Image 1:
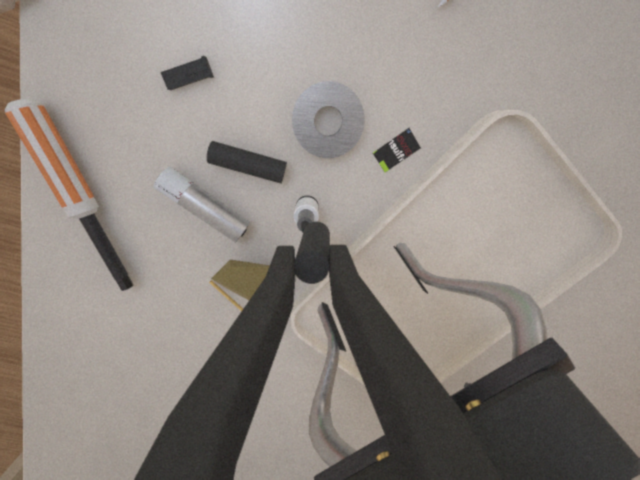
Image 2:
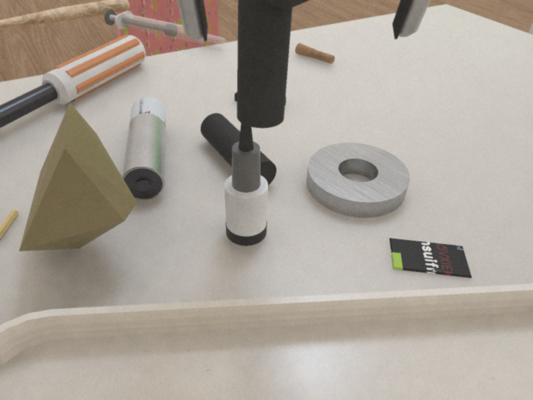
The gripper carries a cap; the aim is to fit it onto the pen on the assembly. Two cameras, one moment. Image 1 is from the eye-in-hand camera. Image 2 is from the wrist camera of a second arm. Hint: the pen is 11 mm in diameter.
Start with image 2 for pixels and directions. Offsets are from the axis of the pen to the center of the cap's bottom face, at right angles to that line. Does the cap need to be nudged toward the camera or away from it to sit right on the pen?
Away from it
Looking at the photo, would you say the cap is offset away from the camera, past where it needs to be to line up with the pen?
No
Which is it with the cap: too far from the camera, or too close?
Too close to the camera, 5 mm.
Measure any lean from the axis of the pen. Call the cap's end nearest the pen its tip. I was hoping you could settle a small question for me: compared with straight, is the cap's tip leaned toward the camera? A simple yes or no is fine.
Yes
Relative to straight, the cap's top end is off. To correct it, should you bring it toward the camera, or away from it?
toward
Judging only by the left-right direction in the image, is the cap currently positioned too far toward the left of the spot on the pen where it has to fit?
No
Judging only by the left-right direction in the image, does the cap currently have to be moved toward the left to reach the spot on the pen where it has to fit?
Yes
